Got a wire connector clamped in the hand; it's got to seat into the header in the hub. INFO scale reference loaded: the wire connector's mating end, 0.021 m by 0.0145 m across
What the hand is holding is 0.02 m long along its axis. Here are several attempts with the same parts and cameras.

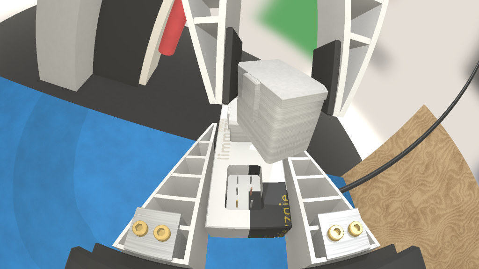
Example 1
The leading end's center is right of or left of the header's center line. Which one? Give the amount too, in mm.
Right, 6.8 mm
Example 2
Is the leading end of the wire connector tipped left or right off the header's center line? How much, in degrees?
Left, 1.0°
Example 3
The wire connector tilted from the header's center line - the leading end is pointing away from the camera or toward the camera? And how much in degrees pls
Toward, 3.1°

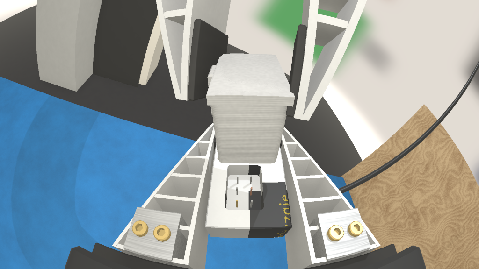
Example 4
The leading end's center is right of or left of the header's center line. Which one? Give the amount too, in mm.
0.0 mm
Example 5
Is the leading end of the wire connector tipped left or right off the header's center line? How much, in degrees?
Right, 0.4°
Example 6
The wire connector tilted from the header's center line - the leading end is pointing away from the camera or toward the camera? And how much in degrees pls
Away, 0.1°

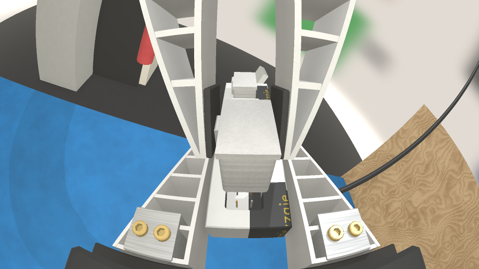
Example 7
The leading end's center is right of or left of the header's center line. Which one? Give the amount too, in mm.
0.0 mm
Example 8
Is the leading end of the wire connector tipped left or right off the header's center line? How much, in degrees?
0.0°
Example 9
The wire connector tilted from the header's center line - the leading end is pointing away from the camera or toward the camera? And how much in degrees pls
0.0°

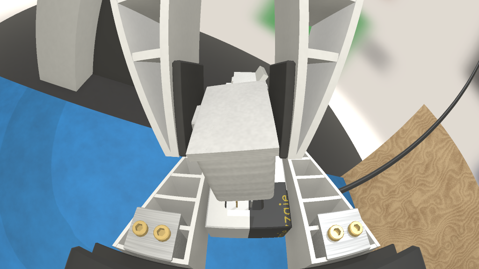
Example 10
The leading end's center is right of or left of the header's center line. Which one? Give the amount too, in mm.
Left, 0.3 mm
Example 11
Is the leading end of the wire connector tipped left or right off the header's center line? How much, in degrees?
Right, 7.9°

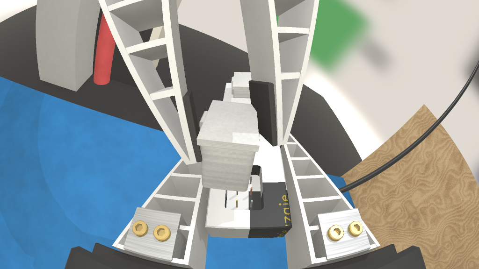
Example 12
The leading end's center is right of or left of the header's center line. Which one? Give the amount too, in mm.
Left, 6.4 mm
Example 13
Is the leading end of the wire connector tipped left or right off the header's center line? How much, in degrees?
Left, 5.9°
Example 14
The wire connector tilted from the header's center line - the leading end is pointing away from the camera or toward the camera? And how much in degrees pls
Toward, 8.6°

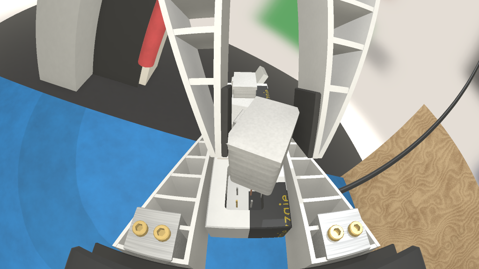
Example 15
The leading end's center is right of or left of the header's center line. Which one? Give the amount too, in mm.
Right, 5.3 mm
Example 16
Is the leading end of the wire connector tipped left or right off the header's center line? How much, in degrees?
Right, 0.5°
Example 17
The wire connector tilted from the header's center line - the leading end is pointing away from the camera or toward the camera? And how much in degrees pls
Away, 1.7°
